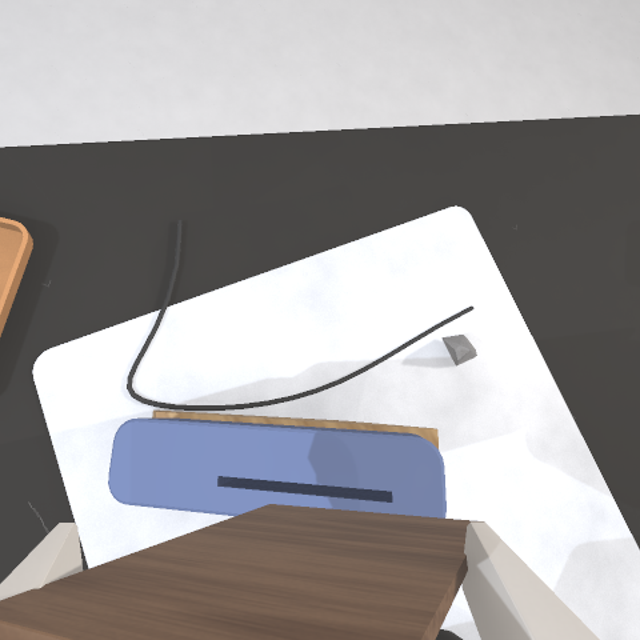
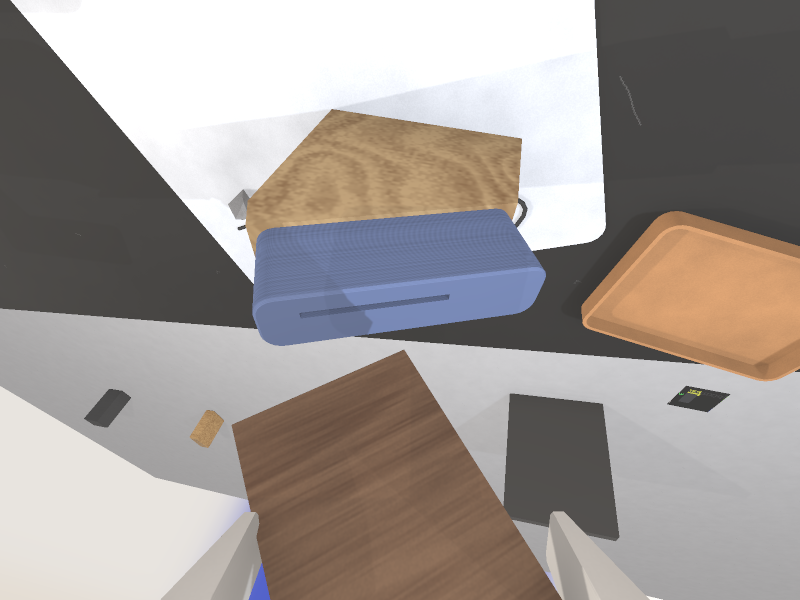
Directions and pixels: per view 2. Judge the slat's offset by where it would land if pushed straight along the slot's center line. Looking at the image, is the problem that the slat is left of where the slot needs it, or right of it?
It's left of it.
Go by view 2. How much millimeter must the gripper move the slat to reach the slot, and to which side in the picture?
21.2 mm to the right
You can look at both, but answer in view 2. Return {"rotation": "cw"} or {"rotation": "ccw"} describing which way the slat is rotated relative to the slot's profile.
{"rotation": "ccw"}
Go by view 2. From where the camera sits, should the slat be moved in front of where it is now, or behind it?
behind
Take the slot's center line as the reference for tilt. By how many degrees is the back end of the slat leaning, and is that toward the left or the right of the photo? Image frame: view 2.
15.3°, toward the right.
